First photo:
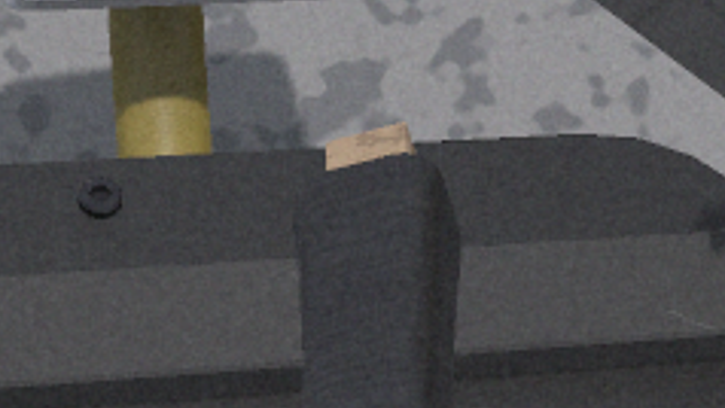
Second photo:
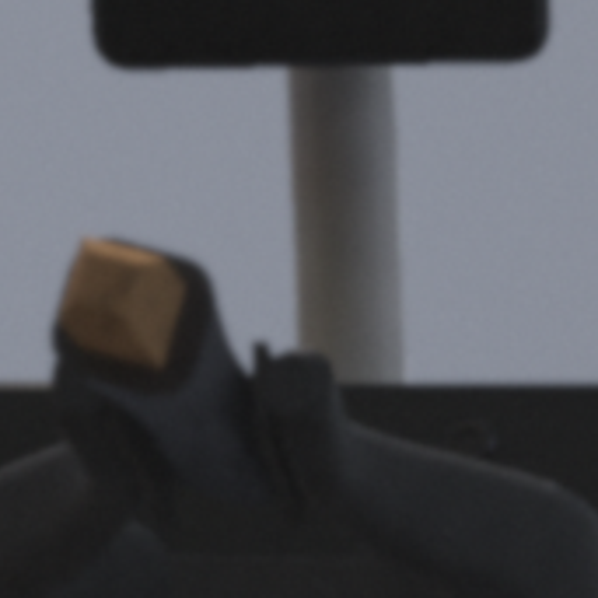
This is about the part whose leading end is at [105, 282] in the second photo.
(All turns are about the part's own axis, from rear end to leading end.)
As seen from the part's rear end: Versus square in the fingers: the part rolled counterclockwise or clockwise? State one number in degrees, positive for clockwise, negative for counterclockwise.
-16
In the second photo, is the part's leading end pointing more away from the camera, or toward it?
toward
